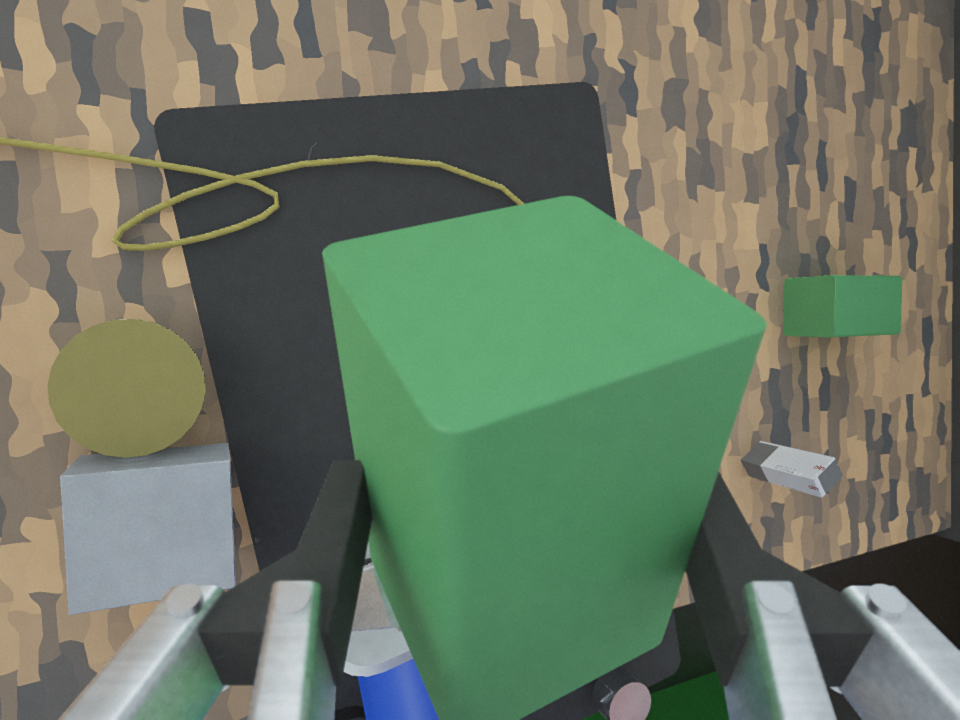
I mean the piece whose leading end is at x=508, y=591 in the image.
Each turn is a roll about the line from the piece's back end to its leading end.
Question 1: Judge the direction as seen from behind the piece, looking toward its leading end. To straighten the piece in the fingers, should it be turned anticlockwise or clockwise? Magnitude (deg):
Clockwise, 27°
